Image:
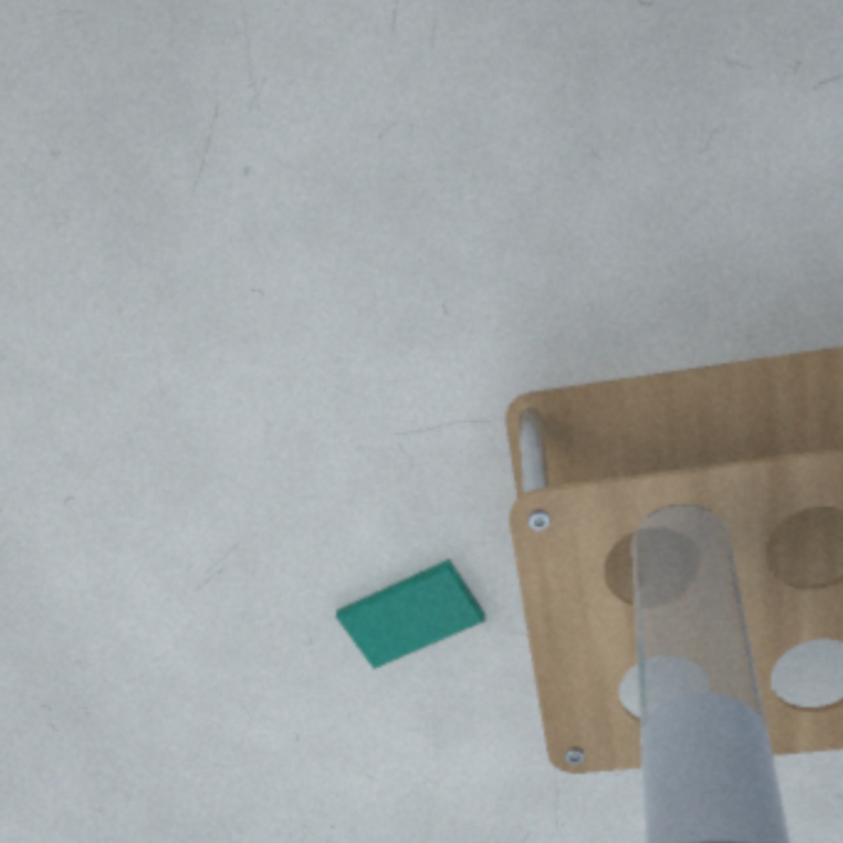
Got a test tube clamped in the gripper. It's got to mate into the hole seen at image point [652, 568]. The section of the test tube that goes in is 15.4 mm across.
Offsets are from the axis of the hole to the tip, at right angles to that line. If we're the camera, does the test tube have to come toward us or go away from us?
away from us
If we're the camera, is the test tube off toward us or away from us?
toward us
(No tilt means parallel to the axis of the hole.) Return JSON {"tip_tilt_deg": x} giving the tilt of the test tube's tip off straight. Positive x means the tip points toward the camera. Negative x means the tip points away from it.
{"tip_tilt_deg": -1.7}
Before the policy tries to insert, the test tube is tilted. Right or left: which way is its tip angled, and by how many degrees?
Right, 4.8 degrees
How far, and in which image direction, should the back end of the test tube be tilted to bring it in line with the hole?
4.8° to the right
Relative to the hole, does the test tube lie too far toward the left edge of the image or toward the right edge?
It lies too far toward the right edge.
